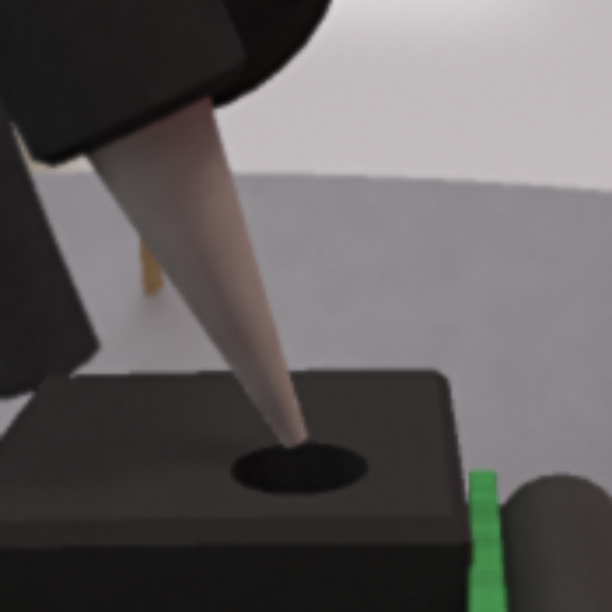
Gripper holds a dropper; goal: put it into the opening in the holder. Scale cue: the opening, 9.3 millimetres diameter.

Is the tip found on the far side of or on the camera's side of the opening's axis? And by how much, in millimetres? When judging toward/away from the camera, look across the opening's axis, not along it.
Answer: far side, 2 mm
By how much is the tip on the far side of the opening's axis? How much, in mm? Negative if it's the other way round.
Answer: 2
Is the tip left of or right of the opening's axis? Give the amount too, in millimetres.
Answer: 0 mm
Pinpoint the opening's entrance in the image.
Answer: (299, 467)
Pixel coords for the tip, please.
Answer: (295, 440)
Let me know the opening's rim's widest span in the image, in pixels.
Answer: 138 px
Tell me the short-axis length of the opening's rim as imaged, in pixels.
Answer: 52 px
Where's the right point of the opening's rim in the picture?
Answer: (368, 465)
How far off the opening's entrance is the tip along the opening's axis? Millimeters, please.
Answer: 1 mm
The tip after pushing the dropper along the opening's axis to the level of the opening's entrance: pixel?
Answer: (296, 455)
